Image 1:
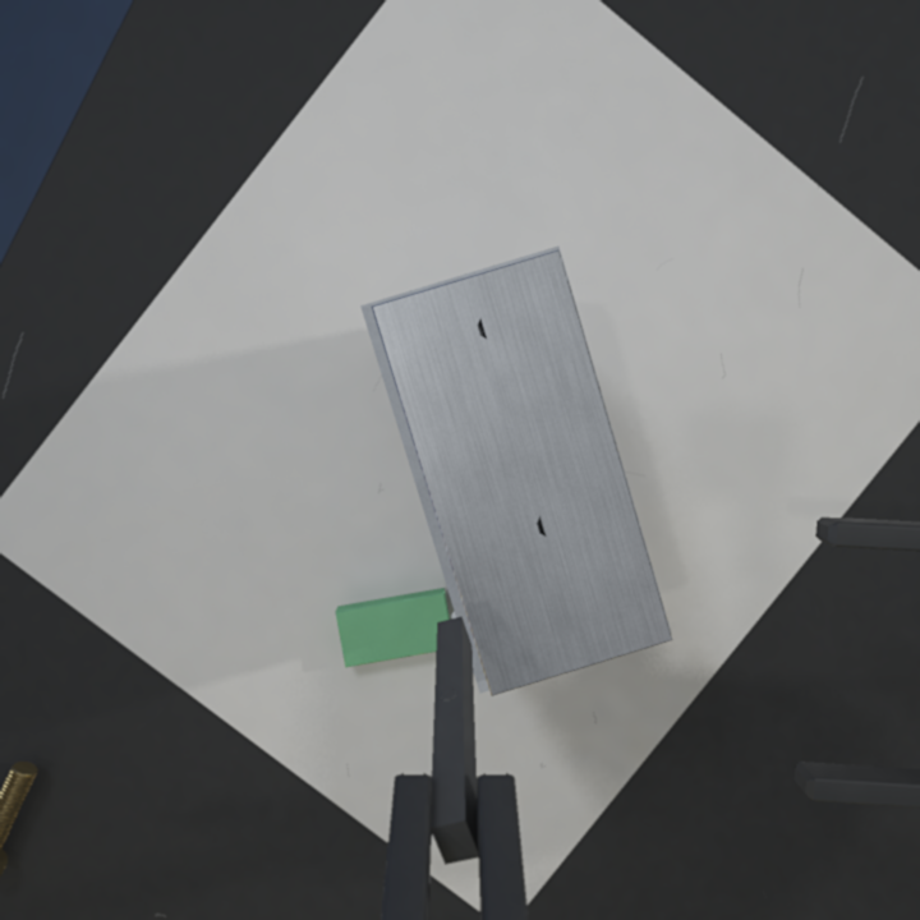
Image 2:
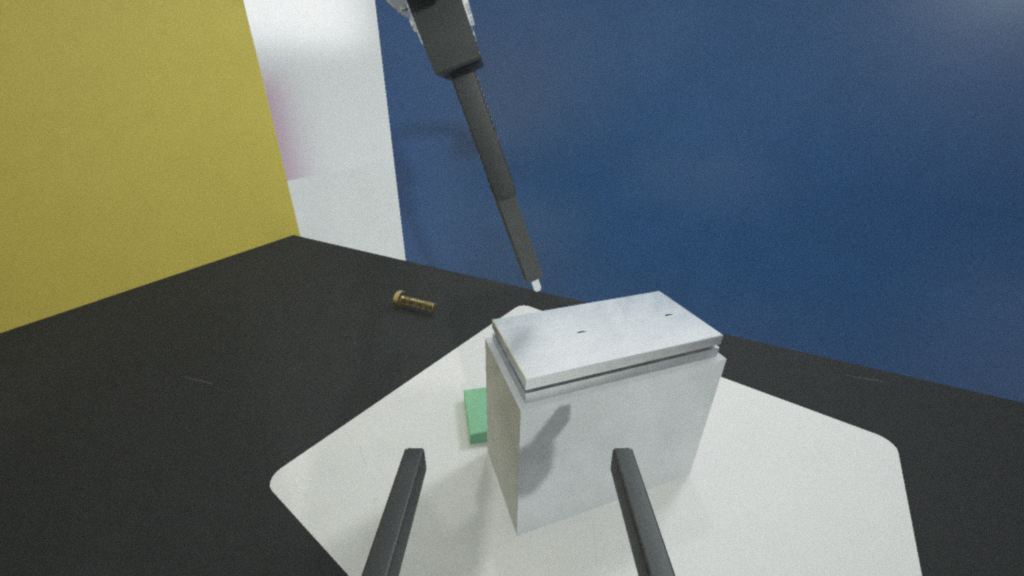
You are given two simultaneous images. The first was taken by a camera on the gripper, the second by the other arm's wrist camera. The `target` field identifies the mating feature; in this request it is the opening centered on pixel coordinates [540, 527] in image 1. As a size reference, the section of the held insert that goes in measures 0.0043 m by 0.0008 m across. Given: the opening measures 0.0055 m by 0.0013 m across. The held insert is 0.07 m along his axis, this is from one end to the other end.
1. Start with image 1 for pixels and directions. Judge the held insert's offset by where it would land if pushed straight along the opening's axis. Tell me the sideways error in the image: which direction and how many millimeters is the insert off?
Left, 24.5 mm
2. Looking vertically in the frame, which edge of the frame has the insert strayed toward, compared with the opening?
The bottom edge
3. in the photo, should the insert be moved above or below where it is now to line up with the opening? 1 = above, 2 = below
1
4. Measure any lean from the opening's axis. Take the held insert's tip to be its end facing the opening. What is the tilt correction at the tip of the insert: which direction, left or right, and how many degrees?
Left, 2°
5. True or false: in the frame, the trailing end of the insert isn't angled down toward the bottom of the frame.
False
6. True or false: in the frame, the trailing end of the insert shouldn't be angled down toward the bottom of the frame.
True
